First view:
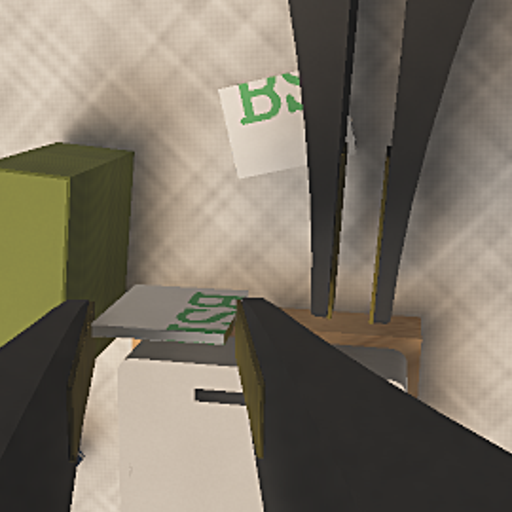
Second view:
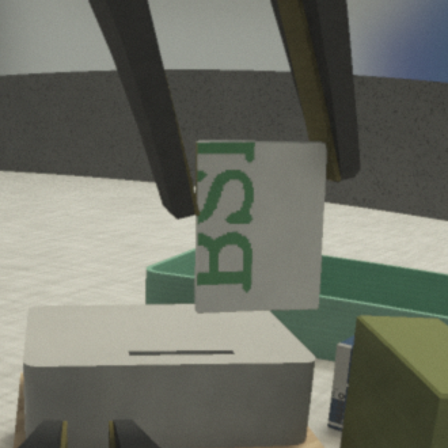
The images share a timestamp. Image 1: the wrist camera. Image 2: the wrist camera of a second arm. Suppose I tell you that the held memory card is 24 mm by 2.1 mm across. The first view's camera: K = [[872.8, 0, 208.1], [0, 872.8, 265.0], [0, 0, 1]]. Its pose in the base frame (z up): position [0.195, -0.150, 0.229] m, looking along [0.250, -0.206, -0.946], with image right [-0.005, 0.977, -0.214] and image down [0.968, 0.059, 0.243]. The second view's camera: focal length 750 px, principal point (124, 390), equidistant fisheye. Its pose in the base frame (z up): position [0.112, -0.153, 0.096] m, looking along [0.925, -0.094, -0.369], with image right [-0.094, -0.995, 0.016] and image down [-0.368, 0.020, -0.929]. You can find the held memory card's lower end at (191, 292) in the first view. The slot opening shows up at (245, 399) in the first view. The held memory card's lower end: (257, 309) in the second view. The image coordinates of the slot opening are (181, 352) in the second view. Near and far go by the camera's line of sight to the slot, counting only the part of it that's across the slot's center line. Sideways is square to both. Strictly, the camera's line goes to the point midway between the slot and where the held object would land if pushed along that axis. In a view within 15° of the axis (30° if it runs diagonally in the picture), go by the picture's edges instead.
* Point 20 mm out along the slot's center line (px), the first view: (229, 435)
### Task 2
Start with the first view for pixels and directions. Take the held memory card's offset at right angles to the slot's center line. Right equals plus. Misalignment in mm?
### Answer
-22.6 mm
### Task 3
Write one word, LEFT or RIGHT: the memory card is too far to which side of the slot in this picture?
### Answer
LEFT
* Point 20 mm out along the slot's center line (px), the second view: (185, 269)
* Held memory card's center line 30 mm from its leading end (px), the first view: (159, 331)
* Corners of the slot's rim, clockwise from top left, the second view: (127, 351), (232, 349), (235, 354), (129, 355)
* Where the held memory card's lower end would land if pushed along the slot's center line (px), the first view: (211, 269)
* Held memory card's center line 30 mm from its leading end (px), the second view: (262, 152)
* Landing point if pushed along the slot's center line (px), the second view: (250, 402)
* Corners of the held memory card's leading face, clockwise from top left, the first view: (135, 284), (248, 290), (248, 300), (136, 293)
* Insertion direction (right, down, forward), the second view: [-0.02, 0.93, 0.37]
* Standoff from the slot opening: 19.2 mm
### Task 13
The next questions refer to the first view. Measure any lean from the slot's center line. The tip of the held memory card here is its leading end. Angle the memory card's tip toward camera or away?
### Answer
toward
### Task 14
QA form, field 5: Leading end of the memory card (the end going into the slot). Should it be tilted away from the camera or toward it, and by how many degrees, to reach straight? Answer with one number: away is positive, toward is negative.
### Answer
-3°
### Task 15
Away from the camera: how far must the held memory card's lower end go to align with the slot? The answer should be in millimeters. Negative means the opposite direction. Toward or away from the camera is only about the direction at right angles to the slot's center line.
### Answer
23.4
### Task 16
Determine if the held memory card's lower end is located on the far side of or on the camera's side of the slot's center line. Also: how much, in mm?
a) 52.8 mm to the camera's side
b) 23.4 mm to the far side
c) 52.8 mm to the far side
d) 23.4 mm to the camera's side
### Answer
d
